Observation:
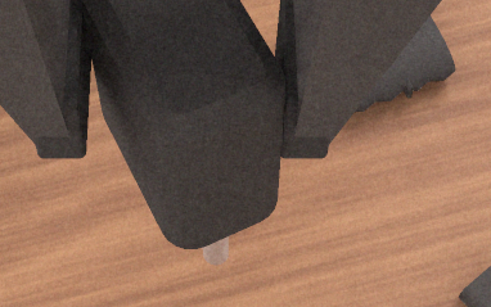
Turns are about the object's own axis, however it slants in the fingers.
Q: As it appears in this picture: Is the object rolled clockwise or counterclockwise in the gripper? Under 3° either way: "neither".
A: Counterclockwise

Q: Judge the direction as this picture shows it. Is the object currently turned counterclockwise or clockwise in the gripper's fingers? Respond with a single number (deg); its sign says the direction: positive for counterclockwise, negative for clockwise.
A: 25.5

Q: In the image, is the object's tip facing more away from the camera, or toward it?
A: Away
